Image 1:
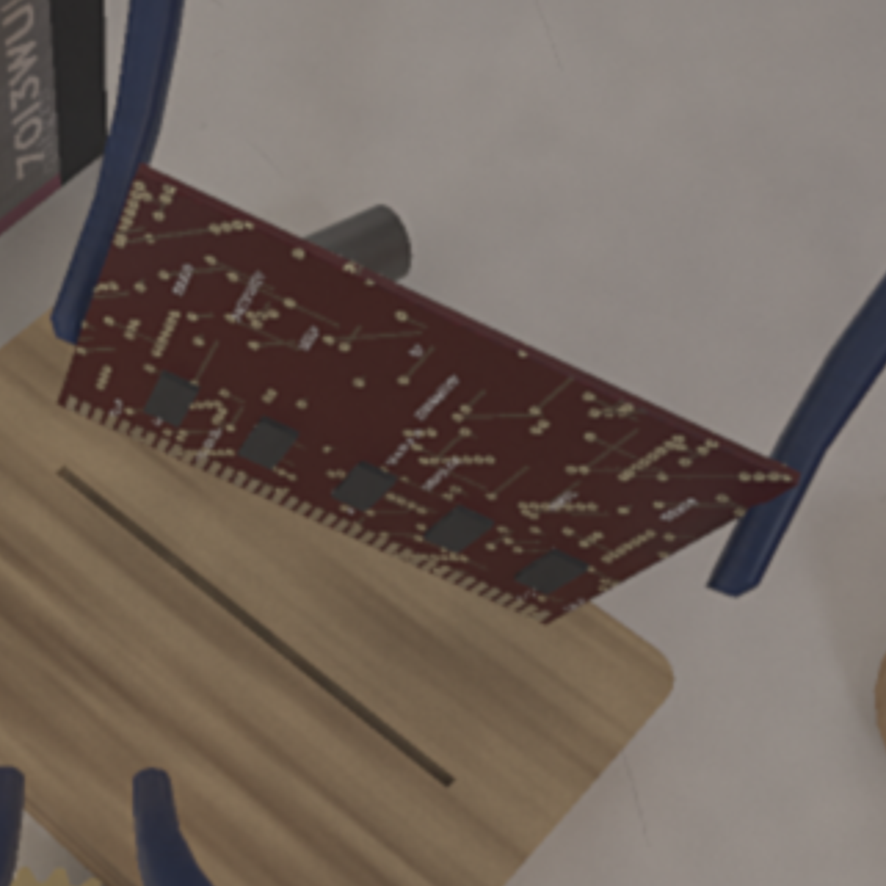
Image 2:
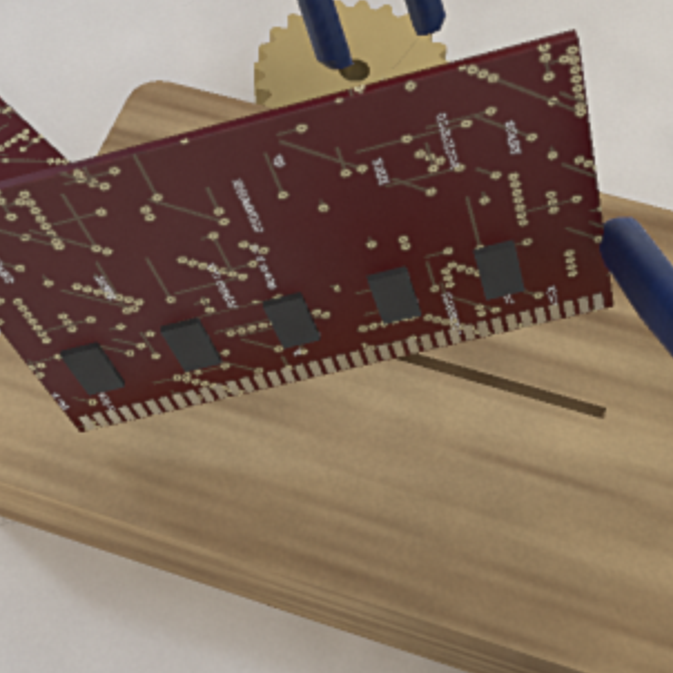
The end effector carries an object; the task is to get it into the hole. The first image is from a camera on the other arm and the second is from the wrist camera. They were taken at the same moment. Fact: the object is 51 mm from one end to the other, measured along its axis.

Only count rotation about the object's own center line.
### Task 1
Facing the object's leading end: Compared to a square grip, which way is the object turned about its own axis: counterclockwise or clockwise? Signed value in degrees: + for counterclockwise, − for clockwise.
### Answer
-6

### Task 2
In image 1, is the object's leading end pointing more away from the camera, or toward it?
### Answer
away

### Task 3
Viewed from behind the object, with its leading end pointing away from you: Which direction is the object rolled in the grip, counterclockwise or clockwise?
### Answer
counterclockwise

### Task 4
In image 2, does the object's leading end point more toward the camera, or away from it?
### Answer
away
